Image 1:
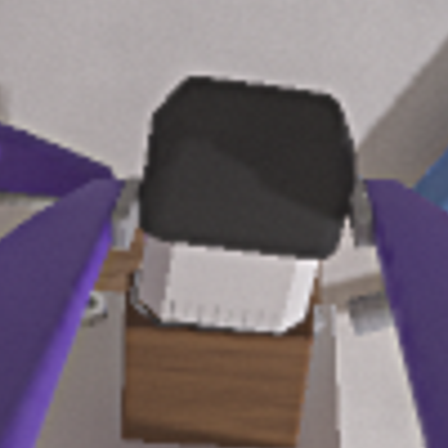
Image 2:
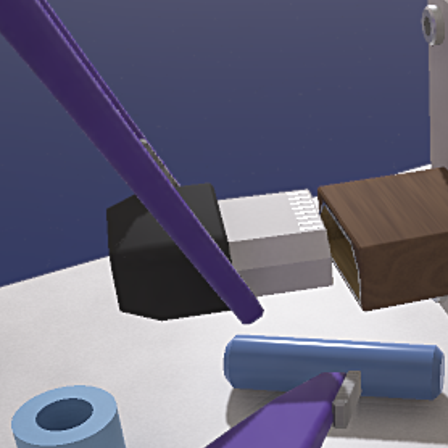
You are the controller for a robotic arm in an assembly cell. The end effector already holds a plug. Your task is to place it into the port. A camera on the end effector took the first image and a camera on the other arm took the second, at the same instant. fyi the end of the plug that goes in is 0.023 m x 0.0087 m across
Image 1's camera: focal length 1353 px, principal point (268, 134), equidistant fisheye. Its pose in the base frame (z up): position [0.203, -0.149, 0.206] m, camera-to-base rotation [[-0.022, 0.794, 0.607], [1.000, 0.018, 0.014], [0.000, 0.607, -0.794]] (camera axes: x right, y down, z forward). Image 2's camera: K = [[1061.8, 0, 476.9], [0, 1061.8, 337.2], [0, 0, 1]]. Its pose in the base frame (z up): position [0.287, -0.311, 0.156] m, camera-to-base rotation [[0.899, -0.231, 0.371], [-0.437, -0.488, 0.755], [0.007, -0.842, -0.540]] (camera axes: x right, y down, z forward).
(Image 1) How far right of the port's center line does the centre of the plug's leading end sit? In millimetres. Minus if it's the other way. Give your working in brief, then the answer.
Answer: Leading end at (221, 304), port at (219, 303)
Gap along the axis ≈ 3.2 mm
Pushed straight in, it lands at (220, 321)
Its miss has a component of 2.0 px right
Scale that way ≈ 7.11 px/mm
Offset = 2.0 / 7.11 = 0.3 mm
Final answer: 0.3
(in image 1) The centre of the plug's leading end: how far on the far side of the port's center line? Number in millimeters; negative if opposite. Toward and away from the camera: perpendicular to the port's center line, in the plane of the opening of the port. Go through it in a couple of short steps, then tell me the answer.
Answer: Image 1: leading end at (221, 304), port at (219, 303)
Image 2: leading end at (319, 231), port at (339, 247)
Let g be the gap along the axis, d the offset away from image 1's camera, and s the offset to the right in image 1
s ≈ 0.3 mm
In image 1 it looks -0.2 mm out along the axis: 0.71 g + 0.7 d = -0.2
In image 2 it looks -3.3 mm across the axis (down is positive): 0.87 d - 0.5 s = -3.3
Solving: g = 3.3 mm, d = -3.6 mm
Final answer: -3.6
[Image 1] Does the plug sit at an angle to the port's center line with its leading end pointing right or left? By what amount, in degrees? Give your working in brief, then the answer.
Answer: Leading end at (221, 304)
30 mm back along its center line: (255, 134)
If it were straight, that would be at (235, 132)
The difference has a component of 20.4 px right
At about 8.07 px/mm, that's 20.4 / 8.07 = 2.5 mm
Its rear end leans asin(2.5 / 30) = 5° that way, so its leading end points left
Final answer: left, 5 degrees
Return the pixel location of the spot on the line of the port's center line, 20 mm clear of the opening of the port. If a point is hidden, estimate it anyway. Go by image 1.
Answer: (228, 195)
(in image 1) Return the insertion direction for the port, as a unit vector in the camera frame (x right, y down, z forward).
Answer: [-0.08, 0.79, 0.61]
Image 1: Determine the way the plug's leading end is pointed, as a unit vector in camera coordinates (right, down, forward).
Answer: [-0.16, 0.78, 0.60]
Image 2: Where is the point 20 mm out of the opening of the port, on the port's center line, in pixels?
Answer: (224, 268)
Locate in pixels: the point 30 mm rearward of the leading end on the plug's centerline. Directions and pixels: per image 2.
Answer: (138, 255)
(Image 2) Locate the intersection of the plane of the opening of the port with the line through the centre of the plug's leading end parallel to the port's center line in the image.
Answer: (337, 228)
